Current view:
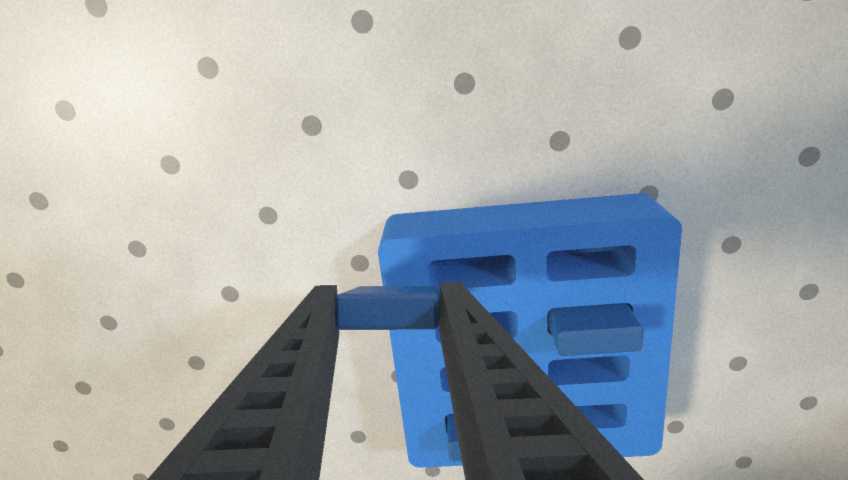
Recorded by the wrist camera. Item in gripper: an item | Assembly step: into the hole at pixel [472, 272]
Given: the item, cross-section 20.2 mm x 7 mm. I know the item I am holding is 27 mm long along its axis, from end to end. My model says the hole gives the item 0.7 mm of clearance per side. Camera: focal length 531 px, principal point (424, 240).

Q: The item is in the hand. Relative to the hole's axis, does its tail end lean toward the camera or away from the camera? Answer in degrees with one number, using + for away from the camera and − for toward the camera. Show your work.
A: Leading end at (397, 300)
20 mm back along its center line: (389, 308)
If it were straight, that would be at (390, 347)
The difference has a component of 34.5 px toward the camera
At about 4.18 px/mm, that's 34.5 / 4.18 = 8.3 mm
Its tail end leans asin(8.3 / 20) = 25° that way, so its leading end points away from the camera
Final answer: -25
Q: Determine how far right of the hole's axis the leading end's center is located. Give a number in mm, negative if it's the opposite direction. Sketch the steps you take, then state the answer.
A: Leading end at (397, 300), hole at (472, 272)
Gap along the axis ≈ 7.7 mm
Pushed straight in, it lands at (400, 285)
Its miss has a component of 71.8 px left
Scale that way ≈ 3.96 px/mm
Offset = 71.8 / 3.96 = 18.1 mm
Final answer: -18.1
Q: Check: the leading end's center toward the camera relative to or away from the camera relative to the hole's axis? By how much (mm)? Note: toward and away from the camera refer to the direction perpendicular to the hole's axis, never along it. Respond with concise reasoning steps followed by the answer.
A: Leading end at (397, 300), hole at (472, 272)
Gap along the axis ≈ 7.7 mm
Pushed straight in, it lands at (400, 285)
Its miss has a component of 14.5 px away from the camera
Scale that way ≈ 3.54 px/mm
Offset = 14.5 / 3.54 = 4.1 mm
Final answer: away, 4.1 mm
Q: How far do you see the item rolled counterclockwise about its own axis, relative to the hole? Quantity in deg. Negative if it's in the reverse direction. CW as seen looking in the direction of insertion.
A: -5
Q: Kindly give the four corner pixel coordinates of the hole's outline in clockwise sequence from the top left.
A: (427, 260), (515, 254), (516, 284), (430, 290)
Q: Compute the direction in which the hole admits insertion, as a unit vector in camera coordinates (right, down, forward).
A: [0.03, -0.39, 0.92]
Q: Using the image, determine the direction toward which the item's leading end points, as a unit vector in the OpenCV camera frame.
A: [0.04, 0.03, 1.00]
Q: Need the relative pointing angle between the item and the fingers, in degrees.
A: 22°
